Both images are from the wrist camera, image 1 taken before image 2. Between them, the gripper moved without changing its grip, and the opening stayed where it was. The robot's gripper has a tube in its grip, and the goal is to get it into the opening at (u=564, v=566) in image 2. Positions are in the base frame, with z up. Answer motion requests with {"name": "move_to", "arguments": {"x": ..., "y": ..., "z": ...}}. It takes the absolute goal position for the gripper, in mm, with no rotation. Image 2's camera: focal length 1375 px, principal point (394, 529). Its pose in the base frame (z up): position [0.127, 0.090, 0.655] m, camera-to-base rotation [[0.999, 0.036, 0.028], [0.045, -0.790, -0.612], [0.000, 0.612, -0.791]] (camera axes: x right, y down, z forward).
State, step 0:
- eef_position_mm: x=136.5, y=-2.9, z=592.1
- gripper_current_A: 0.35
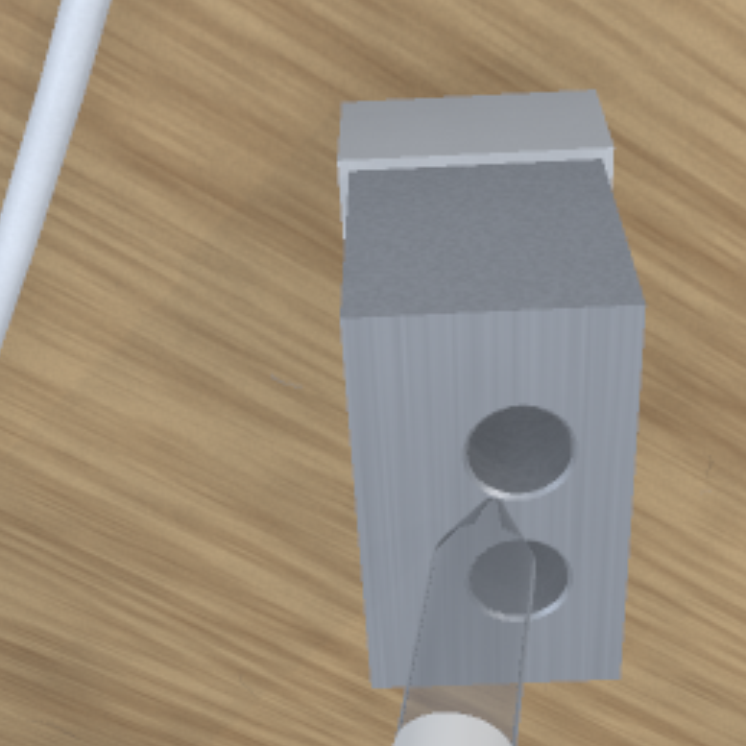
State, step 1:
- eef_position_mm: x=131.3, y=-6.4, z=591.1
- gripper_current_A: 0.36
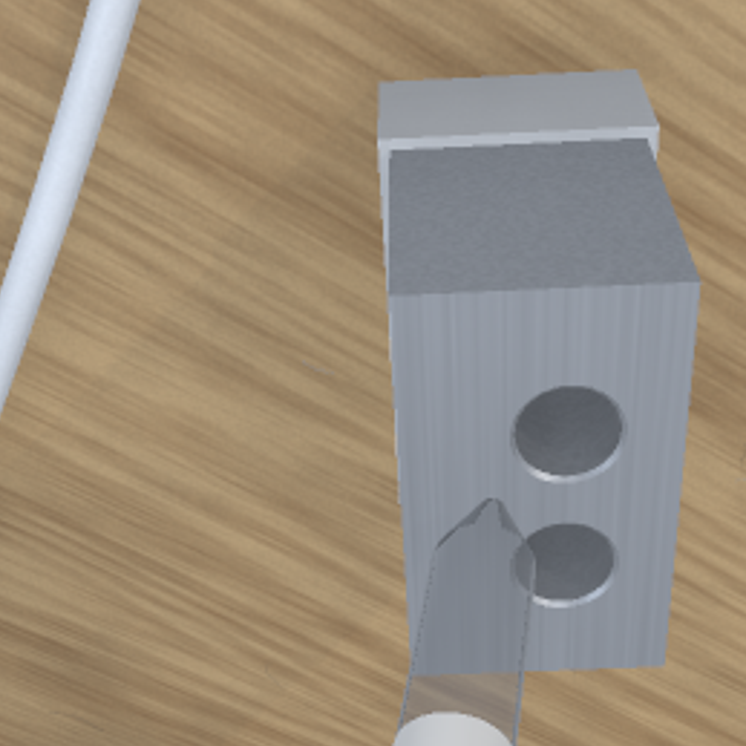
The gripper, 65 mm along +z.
{"name": "move_to", "arguments": {"x": 131.3, "y": -6.4, "z": 656.1}}
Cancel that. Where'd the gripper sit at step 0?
x=136.5, y=-2.9, z=592.1
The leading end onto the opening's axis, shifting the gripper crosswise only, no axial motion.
{"name": "move_to", "arguments": {"x": 141.6, "y": -18.3, "z": 591.1}}
